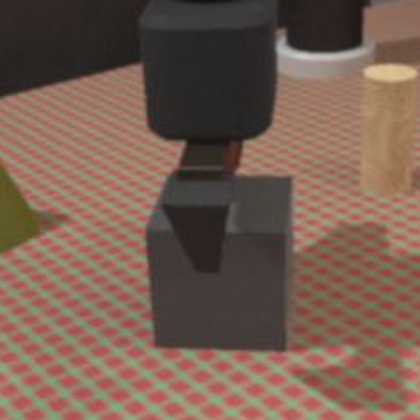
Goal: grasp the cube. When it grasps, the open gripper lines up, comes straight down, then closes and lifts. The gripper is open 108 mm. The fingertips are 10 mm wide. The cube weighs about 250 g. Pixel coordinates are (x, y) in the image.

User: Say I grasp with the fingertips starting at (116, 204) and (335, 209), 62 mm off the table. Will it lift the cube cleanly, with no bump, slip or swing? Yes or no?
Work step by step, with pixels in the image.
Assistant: Way in: clear.
The fingers overlap it by 3 mm from their tips.
Width at the pads: 64 mm
Once gripped, the pads press on it head-on.
Weight: about 250 g
Center of mass: (225, 260), 1 mm horizontally from the middle of where it's gripped
The pads can hold that.
Answer: Yes
